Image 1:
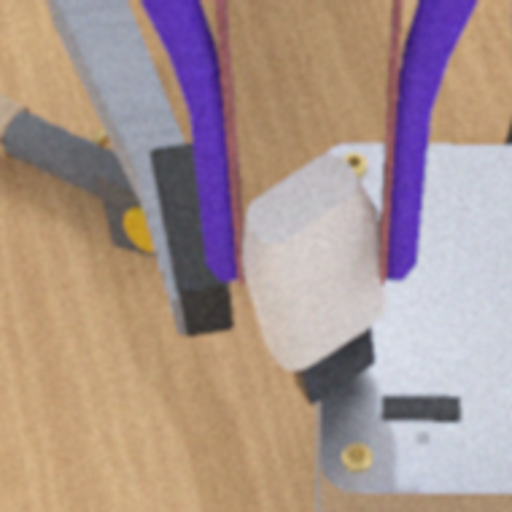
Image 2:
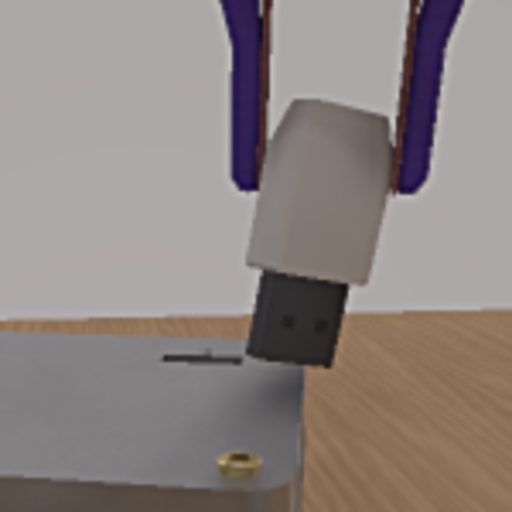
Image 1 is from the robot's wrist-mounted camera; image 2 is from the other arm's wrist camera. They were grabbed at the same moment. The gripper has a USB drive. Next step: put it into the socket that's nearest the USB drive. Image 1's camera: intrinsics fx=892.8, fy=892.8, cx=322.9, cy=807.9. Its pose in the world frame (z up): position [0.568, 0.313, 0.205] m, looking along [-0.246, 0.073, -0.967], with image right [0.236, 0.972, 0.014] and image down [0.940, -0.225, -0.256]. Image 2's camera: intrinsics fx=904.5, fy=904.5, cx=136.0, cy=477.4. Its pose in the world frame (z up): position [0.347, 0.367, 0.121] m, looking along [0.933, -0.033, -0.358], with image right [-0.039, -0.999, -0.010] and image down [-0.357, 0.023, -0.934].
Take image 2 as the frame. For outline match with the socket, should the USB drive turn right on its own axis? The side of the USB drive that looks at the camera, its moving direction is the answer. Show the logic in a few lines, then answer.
Across its tip, its midline runs from x=251, y=357 to x=324, y=366
Matched to the socket, that would run from x=246, y=354 to x=330, y=369
So it's rolled about 31° right
Final answer: No
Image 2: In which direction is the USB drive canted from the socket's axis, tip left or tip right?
Left
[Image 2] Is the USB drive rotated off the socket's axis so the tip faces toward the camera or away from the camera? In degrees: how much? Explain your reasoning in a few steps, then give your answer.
If it were straight, the USB drive would be seen about 76° from end-on
It's seen about 84° from end-on
Its back end leans 84 - 76 = 8° away from the camera, so its tip points toward the camera
Final answer: Toward, 8 deg
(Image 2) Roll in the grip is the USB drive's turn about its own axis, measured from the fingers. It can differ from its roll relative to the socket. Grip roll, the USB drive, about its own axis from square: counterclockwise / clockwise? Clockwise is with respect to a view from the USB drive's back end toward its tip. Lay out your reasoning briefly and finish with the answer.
Across its tip, its midline runs from x=251, y=357 to x=324, y=366
Square in the fingers, that would run from x=247, y=354 to x=330, y=369
So it's rolled about 31° counterclockwise
Final answer: Counterclockwise
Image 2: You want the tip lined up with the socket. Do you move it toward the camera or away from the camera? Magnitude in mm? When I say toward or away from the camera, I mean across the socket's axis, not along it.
Away, 6.0 mm
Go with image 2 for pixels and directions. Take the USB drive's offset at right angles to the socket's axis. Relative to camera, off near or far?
Near
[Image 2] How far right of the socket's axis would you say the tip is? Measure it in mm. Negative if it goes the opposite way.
12.6
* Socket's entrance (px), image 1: x=421, y=408
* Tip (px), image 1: x=336, y=374
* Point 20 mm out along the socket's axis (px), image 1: x=439, y=304
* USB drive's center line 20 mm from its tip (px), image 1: x=318, y=283
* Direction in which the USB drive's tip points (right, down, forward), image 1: [0.13, 0.12, 0.98]
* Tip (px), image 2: x=288, y=361
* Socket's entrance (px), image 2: x=201, y=359
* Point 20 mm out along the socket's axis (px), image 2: x=204, y=221
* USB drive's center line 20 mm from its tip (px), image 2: x=318, y=217
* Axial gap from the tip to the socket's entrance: 1.3 mm
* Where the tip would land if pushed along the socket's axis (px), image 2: x=288, y=370
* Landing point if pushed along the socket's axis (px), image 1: x=336, y=380
